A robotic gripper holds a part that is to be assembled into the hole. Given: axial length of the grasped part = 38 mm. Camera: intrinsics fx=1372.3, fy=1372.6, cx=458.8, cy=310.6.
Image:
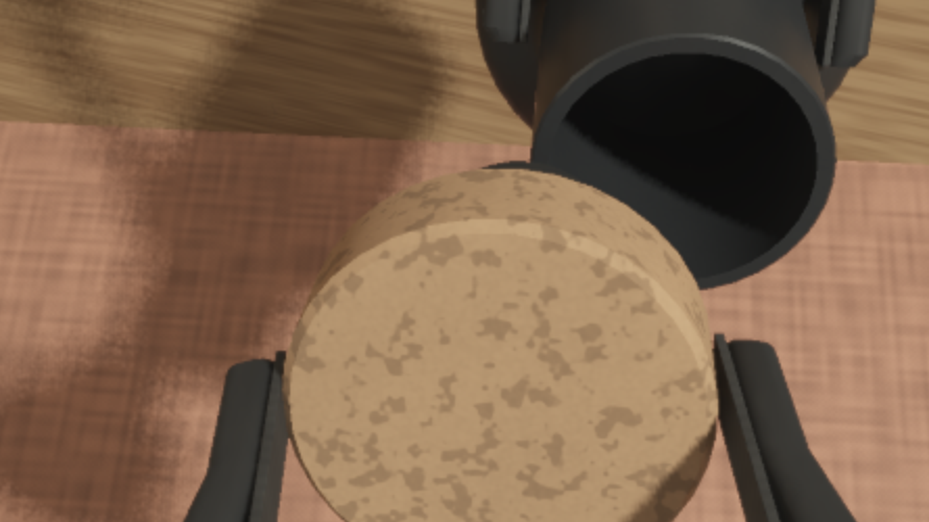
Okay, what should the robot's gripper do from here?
Swing the part's back end 8° away from the camera, pivoting on its leading end. Shift the part 20 mm right and 9 mm toward the camera. Then push it straight in.
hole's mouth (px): (681, 173)
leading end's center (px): (520, 252)
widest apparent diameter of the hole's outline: 269 px
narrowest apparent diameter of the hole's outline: 225 px
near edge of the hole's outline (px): (687, 52)
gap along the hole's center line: 5 mm
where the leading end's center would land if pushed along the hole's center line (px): (522, 229)
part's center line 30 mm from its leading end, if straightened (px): (506, 410)
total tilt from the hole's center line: 8°
